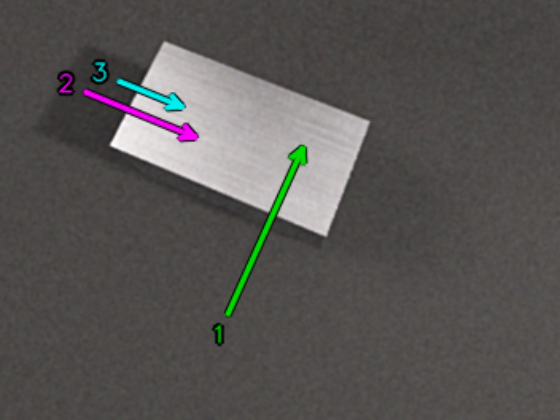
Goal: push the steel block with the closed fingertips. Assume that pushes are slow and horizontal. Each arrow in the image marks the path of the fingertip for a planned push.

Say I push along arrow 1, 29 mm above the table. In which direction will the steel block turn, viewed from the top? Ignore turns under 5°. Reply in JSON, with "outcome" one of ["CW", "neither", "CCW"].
{"outcome": "CCW"}
